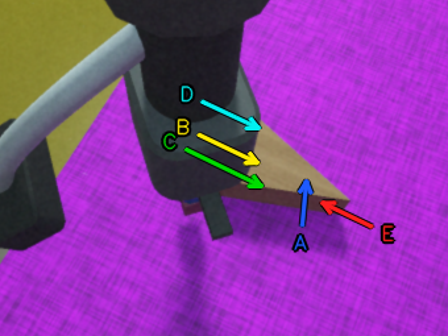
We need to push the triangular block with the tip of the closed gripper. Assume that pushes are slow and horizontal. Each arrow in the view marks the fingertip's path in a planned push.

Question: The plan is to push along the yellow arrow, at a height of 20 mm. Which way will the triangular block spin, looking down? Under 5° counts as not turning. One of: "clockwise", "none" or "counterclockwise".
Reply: none

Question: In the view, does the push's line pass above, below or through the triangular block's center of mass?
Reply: Through it

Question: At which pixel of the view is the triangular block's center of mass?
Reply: (268, 171)

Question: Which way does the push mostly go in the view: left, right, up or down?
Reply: right

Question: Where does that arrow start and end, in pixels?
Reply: From (199, 134) to (257, 162)
